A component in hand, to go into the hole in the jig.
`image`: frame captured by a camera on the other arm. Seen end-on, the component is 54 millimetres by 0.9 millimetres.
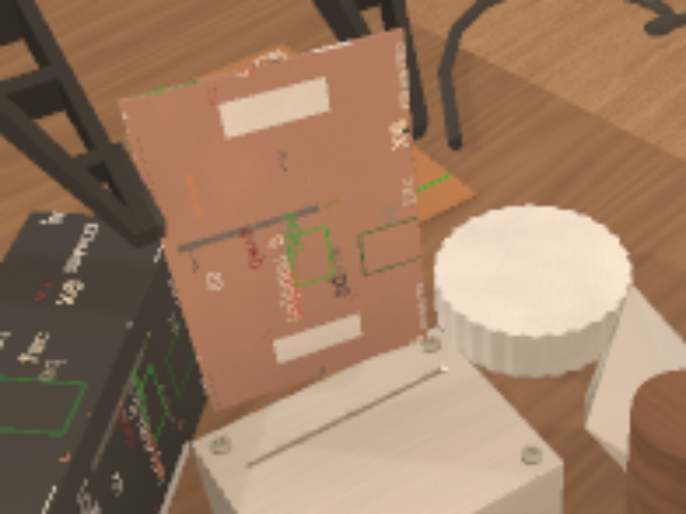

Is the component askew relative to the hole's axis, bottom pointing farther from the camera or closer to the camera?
Farther
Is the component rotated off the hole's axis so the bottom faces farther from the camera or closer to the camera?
Farther
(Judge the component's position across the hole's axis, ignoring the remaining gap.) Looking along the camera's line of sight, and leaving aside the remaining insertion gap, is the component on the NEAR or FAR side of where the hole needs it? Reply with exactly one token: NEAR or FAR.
FAR
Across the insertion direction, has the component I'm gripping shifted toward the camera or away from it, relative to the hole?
It has shifted away from the camera.
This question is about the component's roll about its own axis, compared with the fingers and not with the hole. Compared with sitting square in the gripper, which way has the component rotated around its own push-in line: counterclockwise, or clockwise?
It has rotated clockwise, by 9 degrees.
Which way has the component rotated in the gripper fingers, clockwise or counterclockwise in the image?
Clockwise
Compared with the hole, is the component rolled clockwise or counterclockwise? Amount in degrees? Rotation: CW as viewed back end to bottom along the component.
9° clockwise
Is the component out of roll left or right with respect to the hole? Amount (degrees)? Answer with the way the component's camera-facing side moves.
9° left
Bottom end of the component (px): (323,373)
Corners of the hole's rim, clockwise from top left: (248,460), (438,367), (441,371), (251,465)
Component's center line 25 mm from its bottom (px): (309,300)
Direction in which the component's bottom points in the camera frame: [-0.01, 0.64, 0.77]
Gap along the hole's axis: 9 mm
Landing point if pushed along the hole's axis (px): (327,399)
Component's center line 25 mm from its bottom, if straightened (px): (309,297)
